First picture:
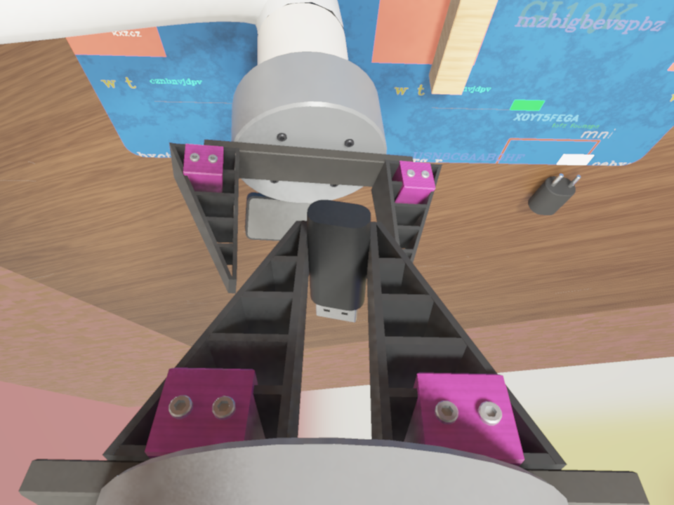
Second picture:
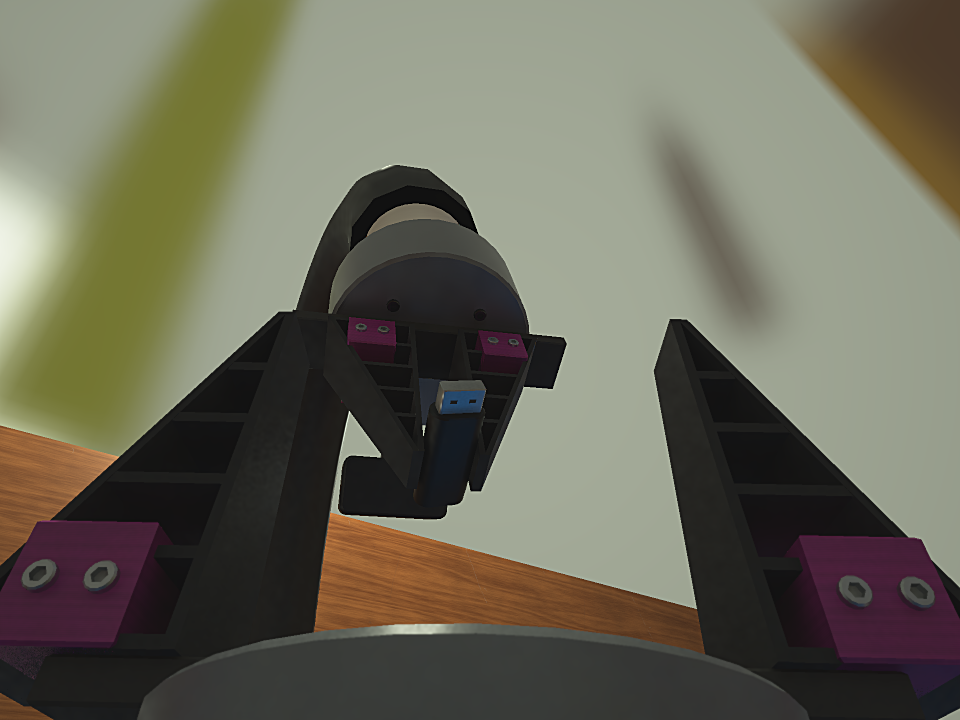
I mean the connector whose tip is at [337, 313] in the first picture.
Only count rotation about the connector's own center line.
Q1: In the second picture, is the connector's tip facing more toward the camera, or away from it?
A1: toward
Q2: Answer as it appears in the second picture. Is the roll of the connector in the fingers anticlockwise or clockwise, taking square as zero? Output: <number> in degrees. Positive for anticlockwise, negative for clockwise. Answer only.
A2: 11
